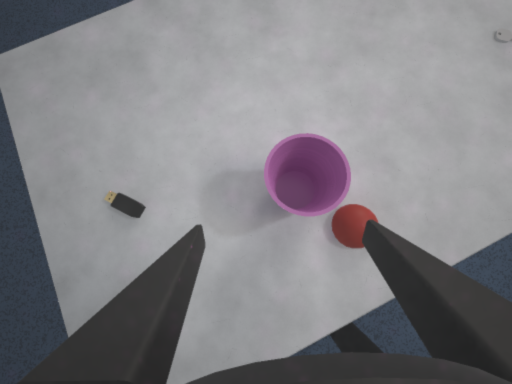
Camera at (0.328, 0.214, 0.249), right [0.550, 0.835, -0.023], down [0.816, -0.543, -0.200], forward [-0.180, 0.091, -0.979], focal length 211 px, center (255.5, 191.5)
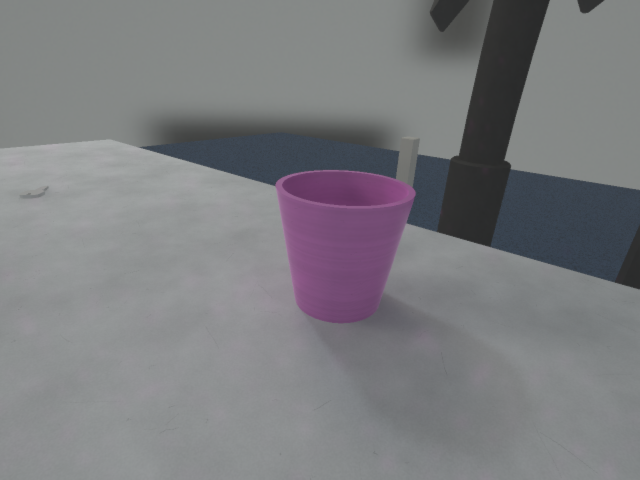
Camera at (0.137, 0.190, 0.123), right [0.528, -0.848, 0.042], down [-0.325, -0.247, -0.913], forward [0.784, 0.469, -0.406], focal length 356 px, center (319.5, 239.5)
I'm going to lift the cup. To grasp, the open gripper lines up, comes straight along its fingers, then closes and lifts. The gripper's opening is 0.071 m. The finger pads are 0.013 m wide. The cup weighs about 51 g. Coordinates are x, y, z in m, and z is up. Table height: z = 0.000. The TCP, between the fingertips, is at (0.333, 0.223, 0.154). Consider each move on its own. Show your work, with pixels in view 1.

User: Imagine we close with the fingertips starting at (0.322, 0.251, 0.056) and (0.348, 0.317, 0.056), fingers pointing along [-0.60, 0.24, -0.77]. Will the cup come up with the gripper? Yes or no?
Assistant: Open fingertips: (289, 206) and (364, 190)
Their height above the table: 0.056 m
Way in: a finger hits the cup at (294, 213).
Answer: No

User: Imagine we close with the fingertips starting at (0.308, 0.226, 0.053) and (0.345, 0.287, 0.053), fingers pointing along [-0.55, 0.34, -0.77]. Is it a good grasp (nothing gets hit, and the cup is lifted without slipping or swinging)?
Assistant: Open fingertips: (259, 208) and (335, 206)
Their height above the table: 0.053 m
Way in: clear.
The fingers overlap it by 0.020 m from their tips.
They meet a corner or a slope.
That's too steep for friction to hold.
Answer: No.

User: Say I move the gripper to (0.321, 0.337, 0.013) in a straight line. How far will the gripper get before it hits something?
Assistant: Path of the gripper's tip: (283, 232) to (345, 170)
Height above the table: 0.154 m to 0.013 m
After 0.139 m, a finger hits the cup at (291, 208).
Answer: About 0.139 m
